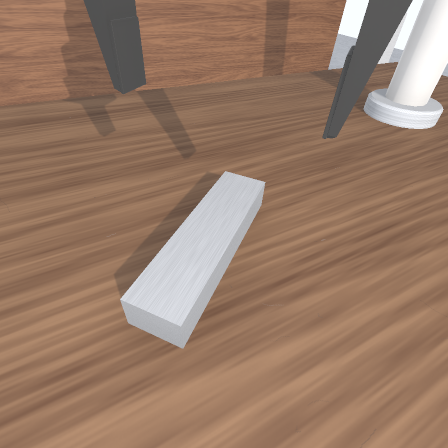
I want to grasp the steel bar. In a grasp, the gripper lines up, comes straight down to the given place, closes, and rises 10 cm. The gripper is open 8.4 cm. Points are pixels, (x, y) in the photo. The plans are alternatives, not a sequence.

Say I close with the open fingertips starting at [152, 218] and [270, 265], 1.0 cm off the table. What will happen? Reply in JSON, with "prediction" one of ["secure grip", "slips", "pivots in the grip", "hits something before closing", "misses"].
{"prediction": "secure grip"}

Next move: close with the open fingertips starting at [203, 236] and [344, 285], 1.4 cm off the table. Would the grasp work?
No

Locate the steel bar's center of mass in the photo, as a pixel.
[209, 240]

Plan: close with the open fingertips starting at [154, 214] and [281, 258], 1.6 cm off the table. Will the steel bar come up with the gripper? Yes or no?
Yes

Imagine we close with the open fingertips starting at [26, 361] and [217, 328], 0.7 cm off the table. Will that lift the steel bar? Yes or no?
No

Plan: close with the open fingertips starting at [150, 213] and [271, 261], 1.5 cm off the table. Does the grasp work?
Yes.
